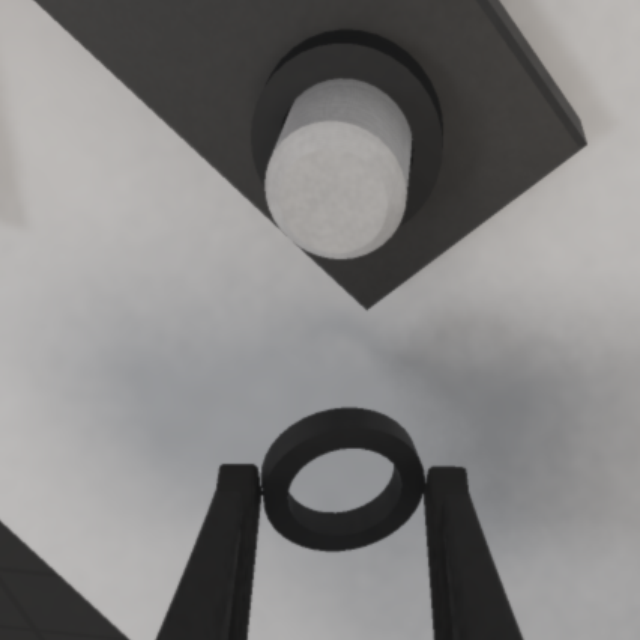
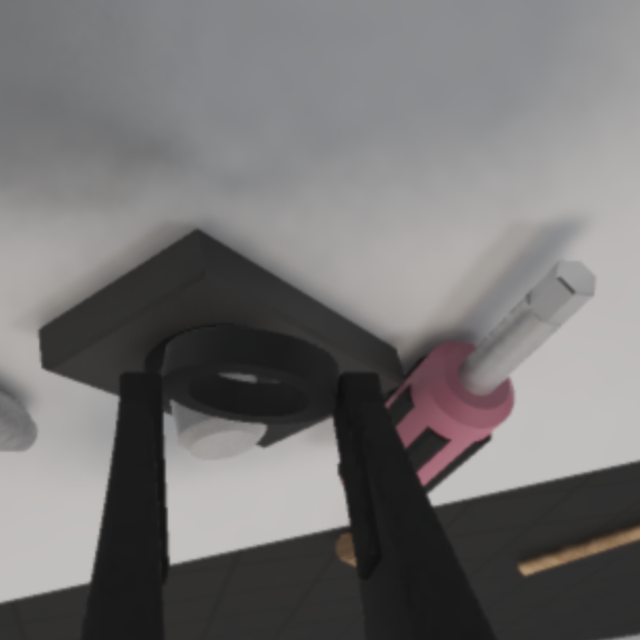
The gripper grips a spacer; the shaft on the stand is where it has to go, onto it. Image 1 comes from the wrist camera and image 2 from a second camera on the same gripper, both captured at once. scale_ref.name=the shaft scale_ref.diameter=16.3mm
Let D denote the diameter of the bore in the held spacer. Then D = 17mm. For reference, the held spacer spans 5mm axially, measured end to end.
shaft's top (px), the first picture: (333, 204)
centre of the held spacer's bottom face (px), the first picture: (339, 471)
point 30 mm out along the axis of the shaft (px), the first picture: (289, 381)
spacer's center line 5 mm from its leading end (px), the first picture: (345, 493)
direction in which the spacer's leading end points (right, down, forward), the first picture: [-0.17, -0.63, 0.76]
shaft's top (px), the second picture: (223, 445)
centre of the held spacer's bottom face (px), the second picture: (252, 361)
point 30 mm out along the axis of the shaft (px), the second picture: (253, 611)
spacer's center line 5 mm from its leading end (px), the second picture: (247, 394)
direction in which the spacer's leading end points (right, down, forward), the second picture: [0.12, -0.93, 0.35]
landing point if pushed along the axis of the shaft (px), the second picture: (245, 330)
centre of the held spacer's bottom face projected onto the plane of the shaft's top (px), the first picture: (343, 448)
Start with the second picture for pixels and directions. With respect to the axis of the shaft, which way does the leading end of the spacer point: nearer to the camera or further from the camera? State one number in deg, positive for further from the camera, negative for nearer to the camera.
-6
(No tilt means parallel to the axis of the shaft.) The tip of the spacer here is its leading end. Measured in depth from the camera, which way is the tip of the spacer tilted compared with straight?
Toward the camera
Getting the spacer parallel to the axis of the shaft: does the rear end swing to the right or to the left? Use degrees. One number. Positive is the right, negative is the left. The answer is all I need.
17
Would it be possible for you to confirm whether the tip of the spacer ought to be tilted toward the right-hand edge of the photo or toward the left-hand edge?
It ought to be tilted toward the left-hand edge.
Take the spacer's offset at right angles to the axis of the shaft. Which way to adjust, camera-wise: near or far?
Far.
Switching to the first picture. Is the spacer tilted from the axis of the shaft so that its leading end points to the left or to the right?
left
